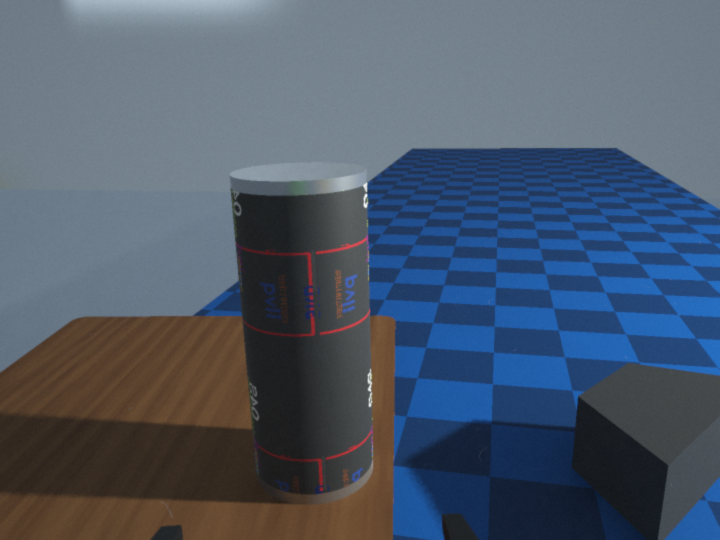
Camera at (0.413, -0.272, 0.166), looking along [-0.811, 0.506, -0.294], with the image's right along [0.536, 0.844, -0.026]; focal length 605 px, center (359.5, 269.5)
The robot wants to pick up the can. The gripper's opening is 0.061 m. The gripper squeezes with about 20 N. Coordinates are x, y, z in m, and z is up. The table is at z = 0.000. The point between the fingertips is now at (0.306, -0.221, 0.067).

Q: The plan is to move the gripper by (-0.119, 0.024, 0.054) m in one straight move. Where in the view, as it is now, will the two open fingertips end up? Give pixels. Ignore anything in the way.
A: (136, 210) and (294, 205)

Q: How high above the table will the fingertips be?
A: 0.121 m

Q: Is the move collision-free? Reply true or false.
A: false

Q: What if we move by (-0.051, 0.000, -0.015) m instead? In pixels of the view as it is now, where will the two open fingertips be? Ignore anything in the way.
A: (137, 475) and (334, 467)

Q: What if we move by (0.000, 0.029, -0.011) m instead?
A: (294, 521) and (524, 511)

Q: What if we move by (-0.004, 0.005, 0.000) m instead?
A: (199, 511) and (447, 501)
